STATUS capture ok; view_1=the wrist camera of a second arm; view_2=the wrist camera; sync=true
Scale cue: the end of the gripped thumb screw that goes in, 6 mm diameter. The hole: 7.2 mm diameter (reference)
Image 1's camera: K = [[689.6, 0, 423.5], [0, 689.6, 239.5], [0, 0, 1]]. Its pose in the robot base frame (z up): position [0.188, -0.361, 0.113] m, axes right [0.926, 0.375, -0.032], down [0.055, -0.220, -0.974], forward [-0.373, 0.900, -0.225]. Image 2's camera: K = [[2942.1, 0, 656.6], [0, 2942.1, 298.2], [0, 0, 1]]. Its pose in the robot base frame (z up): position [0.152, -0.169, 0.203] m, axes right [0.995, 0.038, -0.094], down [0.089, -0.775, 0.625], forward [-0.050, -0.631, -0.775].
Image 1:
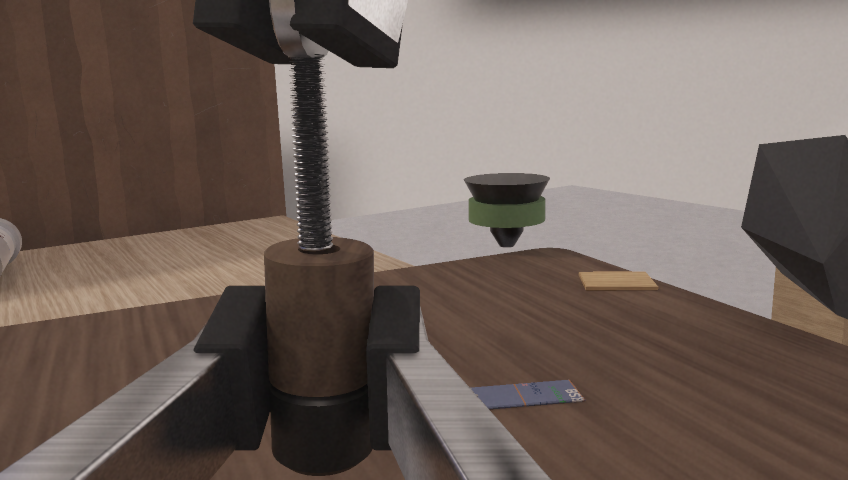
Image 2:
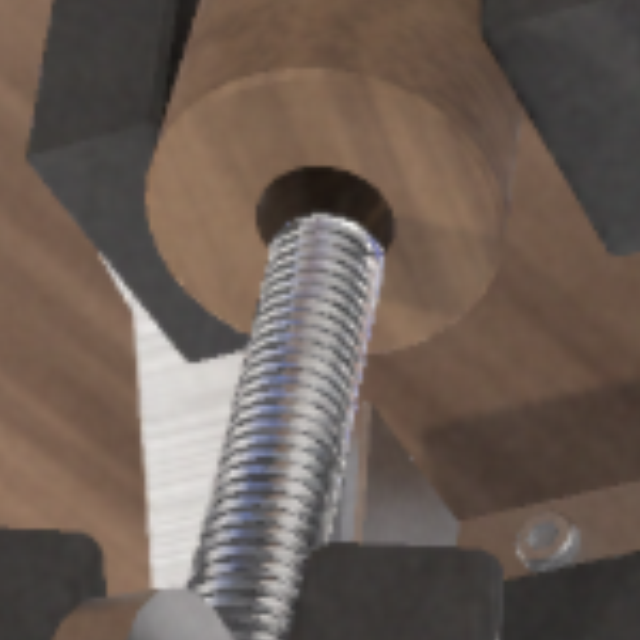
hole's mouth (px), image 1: (319, 248)
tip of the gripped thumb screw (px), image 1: (315, 246)
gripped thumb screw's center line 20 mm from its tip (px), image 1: (309, 127)
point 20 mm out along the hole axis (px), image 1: (316, 130)
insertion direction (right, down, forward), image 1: [-0.02, 0.97, 0.24]
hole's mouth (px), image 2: (325, 222)
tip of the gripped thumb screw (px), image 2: (328, 255)
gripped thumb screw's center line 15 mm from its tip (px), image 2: (283, 455)
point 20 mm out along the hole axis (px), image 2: (267, 486)
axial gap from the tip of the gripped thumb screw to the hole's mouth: 0.7 mm
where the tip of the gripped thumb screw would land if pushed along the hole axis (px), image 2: (330, 246)
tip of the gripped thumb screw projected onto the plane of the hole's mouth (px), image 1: (315, 251)

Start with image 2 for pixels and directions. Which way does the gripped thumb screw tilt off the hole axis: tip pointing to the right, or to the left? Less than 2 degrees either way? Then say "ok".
ok

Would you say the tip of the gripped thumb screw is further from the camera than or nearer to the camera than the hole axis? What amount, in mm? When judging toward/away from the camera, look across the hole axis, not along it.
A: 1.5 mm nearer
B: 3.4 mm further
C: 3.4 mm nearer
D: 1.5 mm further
D

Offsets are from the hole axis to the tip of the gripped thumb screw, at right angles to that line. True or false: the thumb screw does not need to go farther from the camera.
True

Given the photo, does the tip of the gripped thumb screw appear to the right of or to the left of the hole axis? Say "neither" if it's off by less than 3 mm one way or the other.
neither

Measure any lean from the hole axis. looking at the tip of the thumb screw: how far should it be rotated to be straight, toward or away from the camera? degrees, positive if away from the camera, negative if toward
+2°

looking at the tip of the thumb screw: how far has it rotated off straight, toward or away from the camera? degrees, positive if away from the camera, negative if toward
-2°

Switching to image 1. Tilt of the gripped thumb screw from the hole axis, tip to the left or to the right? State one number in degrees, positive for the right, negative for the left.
1
